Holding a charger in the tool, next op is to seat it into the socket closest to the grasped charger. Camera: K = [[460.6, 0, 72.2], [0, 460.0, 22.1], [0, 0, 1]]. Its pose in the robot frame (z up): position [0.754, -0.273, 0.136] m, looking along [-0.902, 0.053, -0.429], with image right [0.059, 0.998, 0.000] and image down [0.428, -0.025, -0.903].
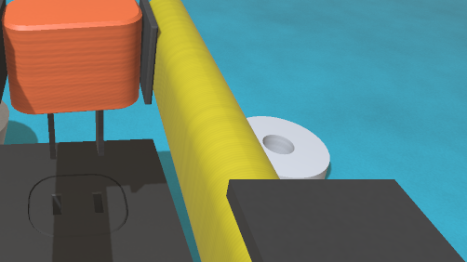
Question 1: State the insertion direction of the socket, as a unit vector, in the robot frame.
[0.00, 0.00, -1.00]
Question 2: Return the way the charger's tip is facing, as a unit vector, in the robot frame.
[-0.02, 0.03, -1.00]
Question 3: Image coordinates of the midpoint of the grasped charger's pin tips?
[76, 150]
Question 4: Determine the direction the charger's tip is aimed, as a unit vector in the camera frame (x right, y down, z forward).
[0.03, 0.89, 0.45]
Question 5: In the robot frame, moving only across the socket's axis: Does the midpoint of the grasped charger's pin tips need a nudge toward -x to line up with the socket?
Yes
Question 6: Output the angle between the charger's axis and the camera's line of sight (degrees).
48 degrees
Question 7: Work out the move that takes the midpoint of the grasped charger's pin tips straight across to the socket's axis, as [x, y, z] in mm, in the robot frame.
[-5.9, 0.8, 0.0]
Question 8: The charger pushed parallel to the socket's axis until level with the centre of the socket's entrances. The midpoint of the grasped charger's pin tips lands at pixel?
[76, 218]
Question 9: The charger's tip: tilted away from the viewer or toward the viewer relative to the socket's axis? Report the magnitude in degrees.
Away, 1 degree
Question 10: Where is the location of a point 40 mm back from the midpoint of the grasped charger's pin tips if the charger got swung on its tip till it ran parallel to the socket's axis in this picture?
[77, 16]
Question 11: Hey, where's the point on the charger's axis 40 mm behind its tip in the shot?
[71, 18]
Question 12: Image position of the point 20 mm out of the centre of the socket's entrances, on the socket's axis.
[77, 152]
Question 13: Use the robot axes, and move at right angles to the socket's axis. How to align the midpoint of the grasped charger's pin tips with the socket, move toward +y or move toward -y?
+y
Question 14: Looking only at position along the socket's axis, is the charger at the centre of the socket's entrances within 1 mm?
No
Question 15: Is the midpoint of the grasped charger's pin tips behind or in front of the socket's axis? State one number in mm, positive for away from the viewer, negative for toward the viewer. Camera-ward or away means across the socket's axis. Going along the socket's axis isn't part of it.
-5.9
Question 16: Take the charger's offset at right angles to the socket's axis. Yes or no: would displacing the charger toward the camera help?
No
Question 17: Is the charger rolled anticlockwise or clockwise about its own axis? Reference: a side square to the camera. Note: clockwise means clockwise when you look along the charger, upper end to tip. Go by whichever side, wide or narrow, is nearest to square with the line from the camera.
Anticlockwise
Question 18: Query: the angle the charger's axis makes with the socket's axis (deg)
2 degrees
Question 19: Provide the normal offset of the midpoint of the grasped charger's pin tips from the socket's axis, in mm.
6.0 mm
